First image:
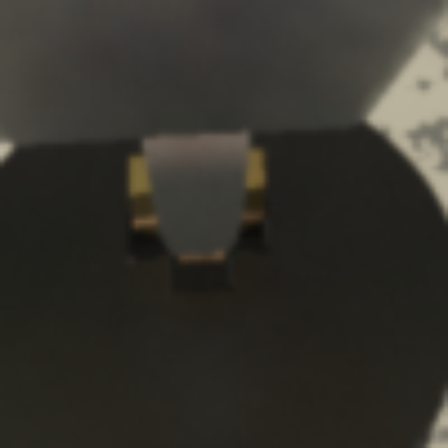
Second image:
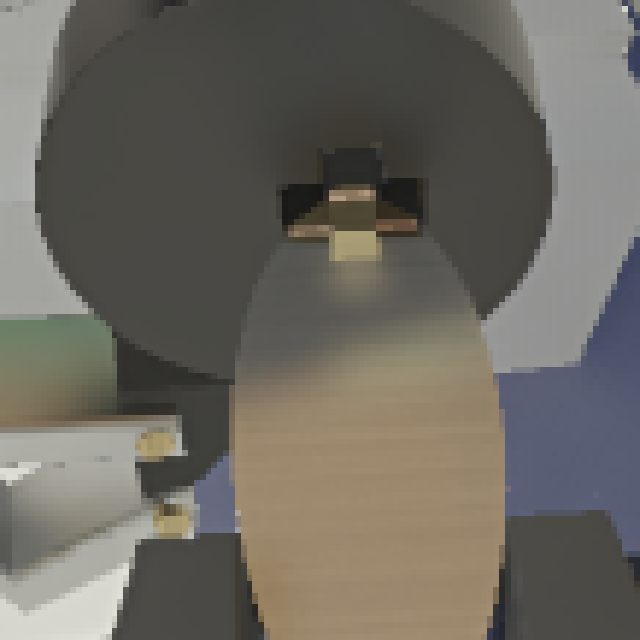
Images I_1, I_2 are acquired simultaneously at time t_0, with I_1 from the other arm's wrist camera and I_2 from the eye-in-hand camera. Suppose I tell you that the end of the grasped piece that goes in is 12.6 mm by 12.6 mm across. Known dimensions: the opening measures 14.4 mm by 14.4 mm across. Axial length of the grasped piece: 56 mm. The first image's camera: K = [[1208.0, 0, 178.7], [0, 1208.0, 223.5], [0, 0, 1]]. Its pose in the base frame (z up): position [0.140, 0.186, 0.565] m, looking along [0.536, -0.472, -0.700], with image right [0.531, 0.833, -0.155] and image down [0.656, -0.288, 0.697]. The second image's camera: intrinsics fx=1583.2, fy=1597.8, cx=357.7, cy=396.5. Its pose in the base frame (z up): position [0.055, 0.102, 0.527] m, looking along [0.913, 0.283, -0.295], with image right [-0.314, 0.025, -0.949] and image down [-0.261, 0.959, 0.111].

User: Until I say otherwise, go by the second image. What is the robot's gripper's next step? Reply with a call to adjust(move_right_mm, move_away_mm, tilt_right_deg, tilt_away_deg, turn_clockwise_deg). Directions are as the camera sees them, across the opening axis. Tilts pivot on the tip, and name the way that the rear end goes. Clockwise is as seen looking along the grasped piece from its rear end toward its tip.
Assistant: adjust(0.0, -0.1, 0, 0, 0)
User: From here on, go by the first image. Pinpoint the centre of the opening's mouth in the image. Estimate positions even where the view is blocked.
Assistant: (198, 229)
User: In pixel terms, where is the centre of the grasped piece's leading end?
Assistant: (199, 228)
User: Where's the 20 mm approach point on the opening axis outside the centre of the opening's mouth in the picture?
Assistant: (191, 112)
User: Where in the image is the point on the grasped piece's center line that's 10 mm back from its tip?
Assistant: (196, 174)
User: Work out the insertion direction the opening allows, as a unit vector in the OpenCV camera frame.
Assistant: [0.04, 0.52, 0.85]
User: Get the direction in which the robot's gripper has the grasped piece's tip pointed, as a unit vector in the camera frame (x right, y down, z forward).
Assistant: [0.04, 0.52, 0.85]
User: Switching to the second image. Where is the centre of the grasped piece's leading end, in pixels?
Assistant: (352, 208)
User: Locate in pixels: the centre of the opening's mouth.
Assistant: (352, 206)
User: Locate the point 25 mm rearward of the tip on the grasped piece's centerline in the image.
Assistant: (364, 391)
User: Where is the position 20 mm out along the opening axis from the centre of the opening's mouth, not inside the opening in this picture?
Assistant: (360, 348)
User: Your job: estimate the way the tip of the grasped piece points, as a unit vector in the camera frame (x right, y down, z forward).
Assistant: [-0.05, -0.74, 0.67]
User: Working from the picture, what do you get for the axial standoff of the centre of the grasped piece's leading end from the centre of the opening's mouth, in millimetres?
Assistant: 0
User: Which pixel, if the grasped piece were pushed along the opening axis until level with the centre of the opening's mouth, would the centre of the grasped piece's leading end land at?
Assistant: (352, 207)
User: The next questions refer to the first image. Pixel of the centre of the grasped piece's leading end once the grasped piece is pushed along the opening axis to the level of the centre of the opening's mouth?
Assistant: (199, 229)
